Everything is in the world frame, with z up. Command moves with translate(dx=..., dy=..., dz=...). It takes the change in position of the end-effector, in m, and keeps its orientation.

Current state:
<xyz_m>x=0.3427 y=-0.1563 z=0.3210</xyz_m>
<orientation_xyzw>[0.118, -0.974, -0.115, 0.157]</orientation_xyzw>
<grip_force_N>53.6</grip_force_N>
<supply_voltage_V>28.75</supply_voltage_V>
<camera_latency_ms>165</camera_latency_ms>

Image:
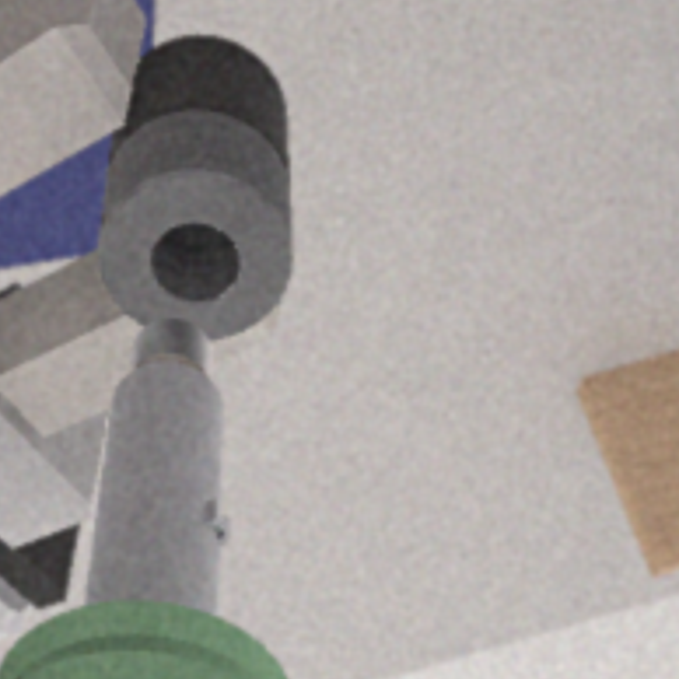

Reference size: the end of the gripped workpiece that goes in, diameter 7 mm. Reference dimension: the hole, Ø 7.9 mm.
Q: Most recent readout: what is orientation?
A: [0.118, -0.974, -0.115, 0.157]

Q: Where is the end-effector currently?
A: x=0.3427 y=-0.1563 z=0.3210
